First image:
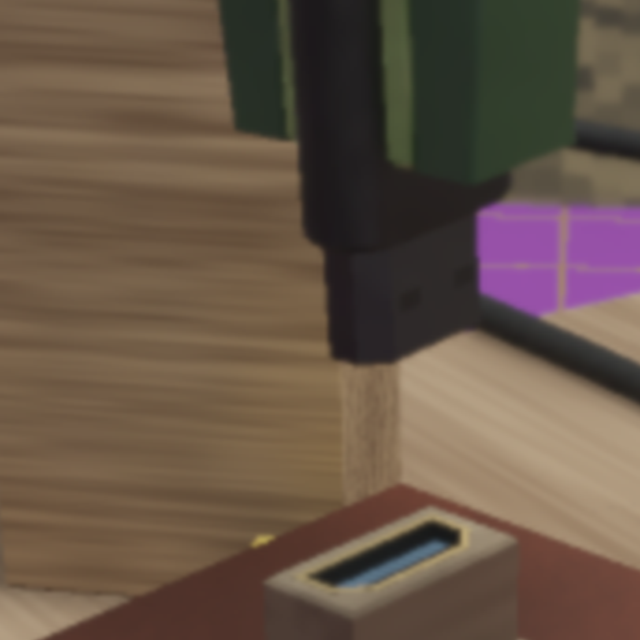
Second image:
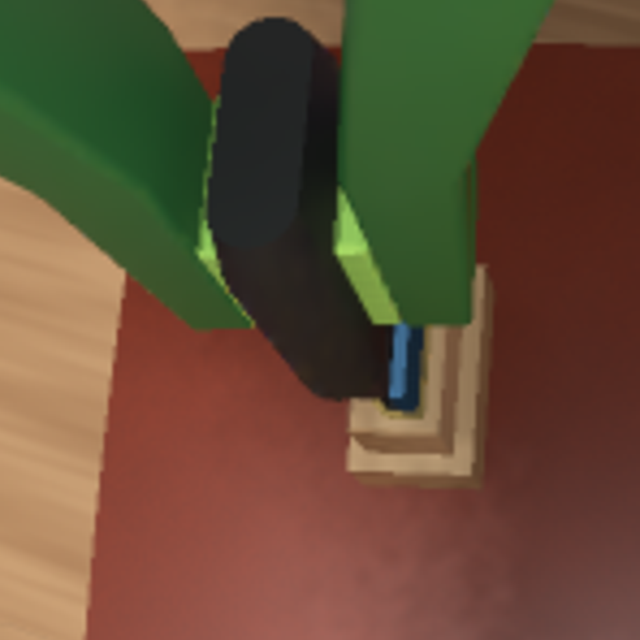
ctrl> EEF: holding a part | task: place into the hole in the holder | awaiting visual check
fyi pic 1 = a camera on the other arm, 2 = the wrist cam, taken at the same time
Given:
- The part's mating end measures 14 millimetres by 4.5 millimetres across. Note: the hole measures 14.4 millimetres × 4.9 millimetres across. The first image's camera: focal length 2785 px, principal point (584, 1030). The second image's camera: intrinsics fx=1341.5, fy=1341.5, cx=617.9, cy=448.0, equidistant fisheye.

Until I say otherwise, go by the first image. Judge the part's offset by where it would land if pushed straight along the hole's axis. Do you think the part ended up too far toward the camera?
No
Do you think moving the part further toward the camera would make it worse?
No
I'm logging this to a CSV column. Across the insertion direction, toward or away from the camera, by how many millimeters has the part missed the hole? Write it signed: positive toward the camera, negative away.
-2.6
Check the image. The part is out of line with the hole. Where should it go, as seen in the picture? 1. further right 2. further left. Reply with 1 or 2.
2
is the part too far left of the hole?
no
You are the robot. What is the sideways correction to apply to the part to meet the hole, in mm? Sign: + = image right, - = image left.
-1.8 mm
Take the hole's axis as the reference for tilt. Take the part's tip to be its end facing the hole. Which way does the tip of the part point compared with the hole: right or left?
Right
